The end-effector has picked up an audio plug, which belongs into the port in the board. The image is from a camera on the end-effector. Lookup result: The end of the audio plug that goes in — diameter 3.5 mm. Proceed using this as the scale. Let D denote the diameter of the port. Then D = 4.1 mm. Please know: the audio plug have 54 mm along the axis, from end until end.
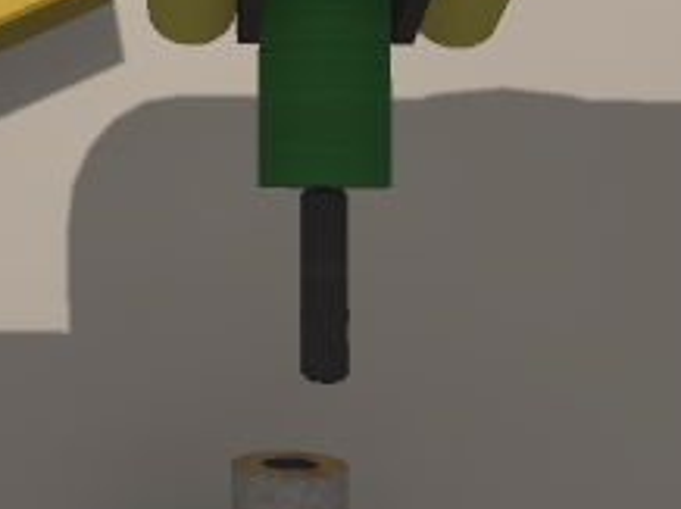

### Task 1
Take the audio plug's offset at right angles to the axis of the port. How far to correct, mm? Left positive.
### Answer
2.5 mm
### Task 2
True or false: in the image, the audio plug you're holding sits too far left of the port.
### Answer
False
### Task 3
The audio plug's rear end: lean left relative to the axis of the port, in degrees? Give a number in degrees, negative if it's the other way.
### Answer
0
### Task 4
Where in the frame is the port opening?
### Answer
[289, 464]
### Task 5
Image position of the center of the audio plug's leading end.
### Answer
[324, 380]
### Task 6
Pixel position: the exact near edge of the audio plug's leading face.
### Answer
[325, 383]
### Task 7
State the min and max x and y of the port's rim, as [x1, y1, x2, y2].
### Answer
[261, 457, 318, 471]
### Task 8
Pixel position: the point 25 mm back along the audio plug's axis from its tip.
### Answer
[324, 39]
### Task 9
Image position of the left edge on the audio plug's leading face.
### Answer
[307, 380]
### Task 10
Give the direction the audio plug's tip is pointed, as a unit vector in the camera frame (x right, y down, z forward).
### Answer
[-0.01, 0.99, -0.10]
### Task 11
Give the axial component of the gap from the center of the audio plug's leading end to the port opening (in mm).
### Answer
5.8 mm
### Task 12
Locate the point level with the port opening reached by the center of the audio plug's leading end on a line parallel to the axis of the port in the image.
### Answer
[324, 462]
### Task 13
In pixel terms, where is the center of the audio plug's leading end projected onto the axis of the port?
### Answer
[289, 381]
